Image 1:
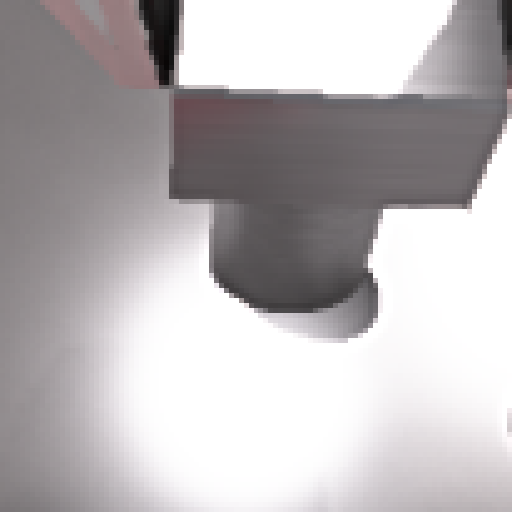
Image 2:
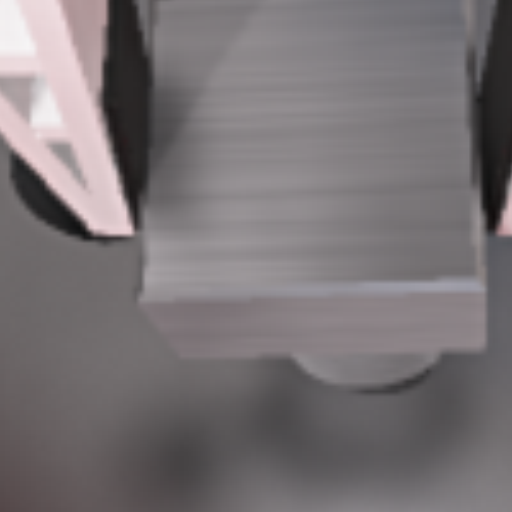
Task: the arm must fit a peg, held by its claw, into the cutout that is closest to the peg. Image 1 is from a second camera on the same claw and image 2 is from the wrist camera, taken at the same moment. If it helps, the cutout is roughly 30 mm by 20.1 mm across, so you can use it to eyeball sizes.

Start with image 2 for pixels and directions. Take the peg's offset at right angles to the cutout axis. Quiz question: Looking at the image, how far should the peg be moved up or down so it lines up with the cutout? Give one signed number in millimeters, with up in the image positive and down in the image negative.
+1.8 mm
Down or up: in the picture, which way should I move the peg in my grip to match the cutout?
up
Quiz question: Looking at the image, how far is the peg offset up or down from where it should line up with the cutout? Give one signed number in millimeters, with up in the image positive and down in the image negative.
-1.8 mm
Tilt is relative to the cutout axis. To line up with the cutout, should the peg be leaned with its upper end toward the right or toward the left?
Its upper end should be leaned toward the right.
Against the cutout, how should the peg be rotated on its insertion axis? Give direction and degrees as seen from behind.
Clockwise 30°
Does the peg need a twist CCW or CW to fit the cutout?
It needs a 30° twist CW.
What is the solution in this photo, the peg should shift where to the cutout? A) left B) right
A
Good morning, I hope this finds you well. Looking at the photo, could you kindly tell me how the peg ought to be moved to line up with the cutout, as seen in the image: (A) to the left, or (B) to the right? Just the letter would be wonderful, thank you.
A
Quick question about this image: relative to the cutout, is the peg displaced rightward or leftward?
It's displaced rightward.
